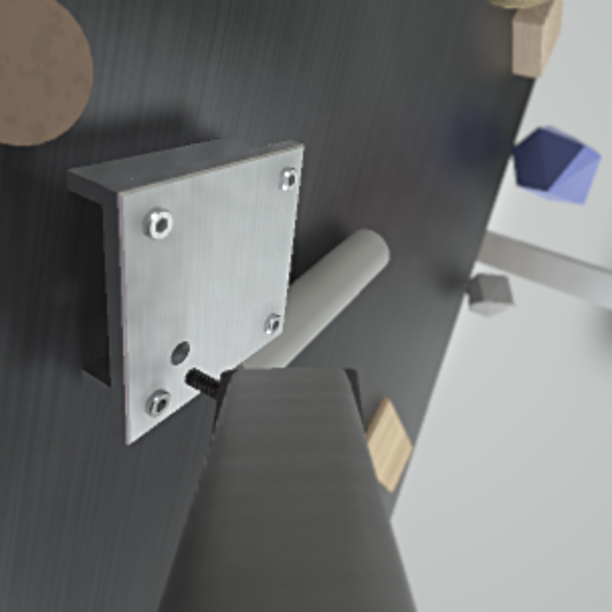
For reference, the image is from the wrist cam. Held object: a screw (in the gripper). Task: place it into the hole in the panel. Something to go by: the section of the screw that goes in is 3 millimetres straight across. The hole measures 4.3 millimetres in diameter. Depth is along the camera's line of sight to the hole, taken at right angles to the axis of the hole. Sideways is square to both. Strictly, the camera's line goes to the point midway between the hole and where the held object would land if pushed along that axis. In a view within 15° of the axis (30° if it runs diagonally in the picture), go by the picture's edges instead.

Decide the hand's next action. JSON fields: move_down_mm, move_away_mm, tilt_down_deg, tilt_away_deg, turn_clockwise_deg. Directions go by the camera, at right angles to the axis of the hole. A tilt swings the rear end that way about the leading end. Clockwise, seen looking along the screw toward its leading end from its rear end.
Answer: {"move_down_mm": -2.3, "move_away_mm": -1.9, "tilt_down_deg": 2, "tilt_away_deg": 3, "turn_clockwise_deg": 0}
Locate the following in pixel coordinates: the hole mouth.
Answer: (180, 353)
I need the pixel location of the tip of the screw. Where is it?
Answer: (190, 375)
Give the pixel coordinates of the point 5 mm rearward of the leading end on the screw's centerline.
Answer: (212, 387)
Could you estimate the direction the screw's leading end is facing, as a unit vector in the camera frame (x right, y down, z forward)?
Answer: [-0.85, -0.28, 0.45]
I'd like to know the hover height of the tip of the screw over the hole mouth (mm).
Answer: 2.7
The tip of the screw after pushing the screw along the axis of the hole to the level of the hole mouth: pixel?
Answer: (178, 368)
